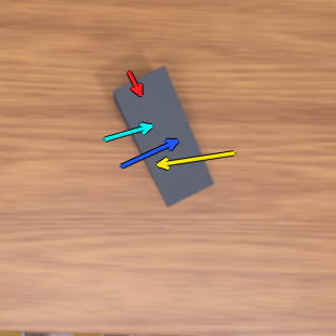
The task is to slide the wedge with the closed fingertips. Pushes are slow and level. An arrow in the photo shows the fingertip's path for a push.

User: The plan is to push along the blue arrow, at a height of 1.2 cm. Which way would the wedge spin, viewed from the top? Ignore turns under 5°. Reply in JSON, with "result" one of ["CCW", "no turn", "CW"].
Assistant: {"result": "CCW"}
